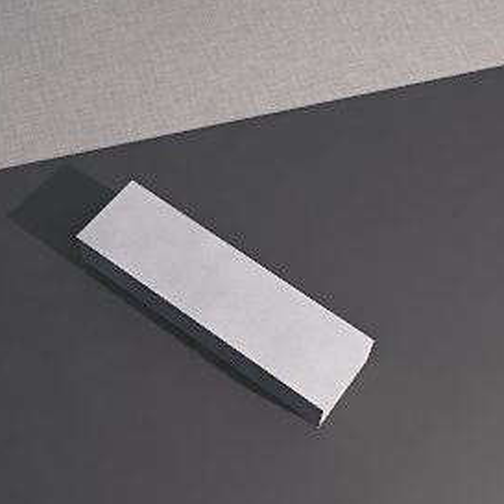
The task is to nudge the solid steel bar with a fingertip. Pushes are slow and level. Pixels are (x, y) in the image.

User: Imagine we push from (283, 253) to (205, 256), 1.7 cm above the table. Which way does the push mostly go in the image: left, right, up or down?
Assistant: left

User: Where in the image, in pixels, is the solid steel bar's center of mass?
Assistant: (221, 298)

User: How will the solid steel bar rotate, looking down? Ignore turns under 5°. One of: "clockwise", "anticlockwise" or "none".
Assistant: anticlockwise
